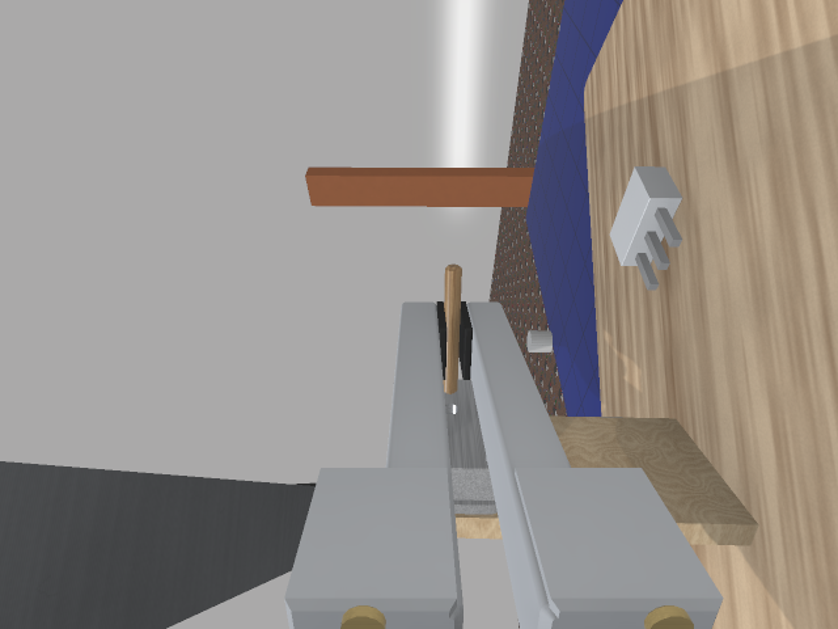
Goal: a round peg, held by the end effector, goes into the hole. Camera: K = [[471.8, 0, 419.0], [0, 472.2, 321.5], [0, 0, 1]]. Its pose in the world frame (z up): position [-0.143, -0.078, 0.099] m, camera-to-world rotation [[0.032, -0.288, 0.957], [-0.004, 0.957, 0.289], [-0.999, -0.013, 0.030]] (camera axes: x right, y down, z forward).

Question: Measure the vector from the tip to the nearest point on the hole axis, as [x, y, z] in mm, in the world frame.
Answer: [-2.7, 0.3, 0.0]
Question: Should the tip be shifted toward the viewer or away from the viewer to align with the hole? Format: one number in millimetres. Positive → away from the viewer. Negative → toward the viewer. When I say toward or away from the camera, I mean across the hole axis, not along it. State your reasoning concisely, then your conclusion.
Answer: Tip at (449, 391), hole at (449, 409)
Gap along the axis ≈ 5.5 mm
Pushed straight in, it lands at (449, 404)
Its miss has a component of 4.4 px away from the viewer
Scale that way ≈ 1.6 px/mm
Offset = 4.4 / 1.6 = 2.8 mm
So: -2.8
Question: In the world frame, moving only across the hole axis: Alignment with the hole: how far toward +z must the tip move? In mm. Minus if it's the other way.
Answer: 0.0
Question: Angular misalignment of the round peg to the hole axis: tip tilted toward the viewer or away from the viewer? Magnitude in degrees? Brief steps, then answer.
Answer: Tip at (449, 391)
30 mm back along its center line: (452, 313)
If it were straight, that would be at (452, 313)
The difference has a component of 0.0 px toward the viewer
At about 1.18 px/mm, that's 0.0 / 1.18 = 0.0 mm
Its tail end leans asin(0.0 / 30) = 0° that way
So: 0°
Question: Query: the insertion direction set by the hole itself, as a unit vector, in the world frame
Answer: [0.13, 0.99, 0.00]
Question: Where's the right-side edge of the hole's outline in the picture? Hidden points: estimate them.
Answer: (458, 409)
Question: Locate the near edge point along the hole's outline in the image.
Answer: (449, 414)
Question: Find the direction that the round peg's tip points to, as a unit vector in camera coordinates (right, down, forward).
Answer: [0.00, 0.91, 0.41]
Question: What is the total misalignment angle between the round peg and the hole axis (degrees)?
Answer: 0°
